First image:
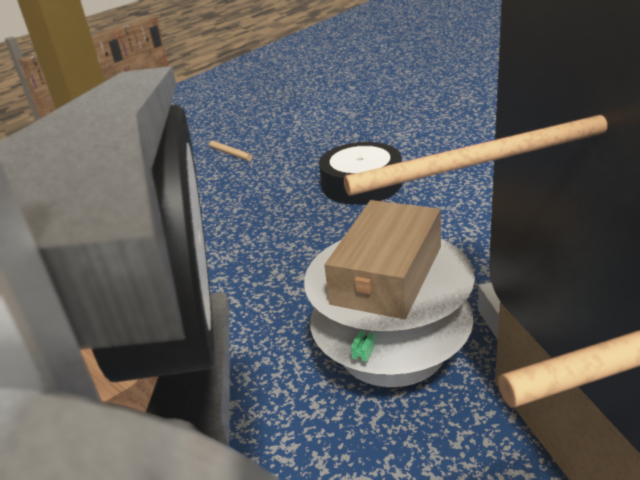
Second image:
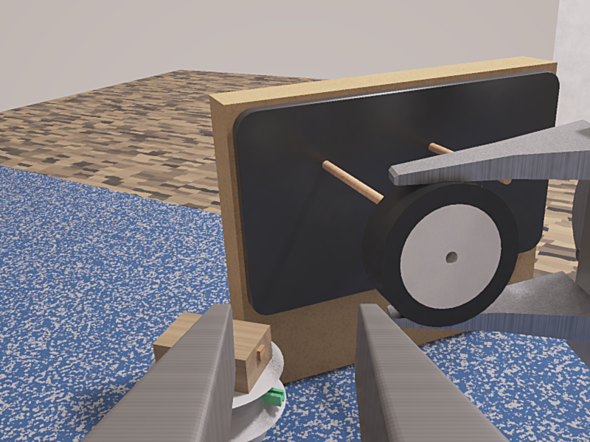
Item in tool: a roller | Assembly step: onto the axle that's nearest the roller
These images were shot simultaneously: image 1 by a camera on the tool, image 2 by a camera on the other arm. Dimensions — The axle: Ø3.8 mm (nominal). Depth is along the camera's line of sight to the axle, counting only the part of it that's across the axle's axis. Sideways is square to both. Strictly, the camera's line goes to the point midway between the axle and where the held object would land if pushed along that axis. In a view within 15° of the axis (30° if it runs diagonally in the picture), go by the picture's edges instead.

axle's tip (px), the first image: (347, 185)
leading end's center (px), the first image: (199, 236)
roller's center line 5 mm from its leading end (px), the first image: (171, 240)
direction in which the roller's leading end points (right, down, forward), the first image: [0.98, -0.11, 0.14]
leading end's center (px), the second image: (427, 240)
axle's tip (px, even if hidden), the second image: (386, 204)
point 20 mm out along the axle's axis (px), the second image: (414, 222)
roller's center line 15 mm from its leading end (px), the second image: (448, 255)
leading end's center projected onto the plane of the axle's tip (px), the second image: (385, 212)
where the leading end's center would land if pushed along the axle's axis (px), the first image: (348, 200)
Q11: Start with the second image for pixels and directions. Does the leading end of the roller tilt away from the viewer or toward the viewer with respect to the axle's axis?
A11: away
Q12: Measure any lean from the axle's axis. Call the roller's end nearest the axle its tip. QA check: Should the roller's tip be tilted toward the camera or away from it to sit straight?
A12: The tip should be tilted 8° toward the camera.
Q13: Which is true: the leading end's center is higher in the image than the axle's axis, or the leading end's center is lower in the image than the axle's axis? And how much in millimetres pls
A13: lower, 3 mm
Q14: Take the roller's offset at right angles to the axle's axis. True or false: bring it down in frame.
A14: False
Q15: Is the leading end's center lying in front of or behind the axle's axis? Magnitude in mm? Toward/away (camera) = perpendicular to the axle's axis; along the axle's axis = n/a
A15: behind, 2 mm
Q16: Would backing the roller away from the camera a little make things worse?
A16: Yes
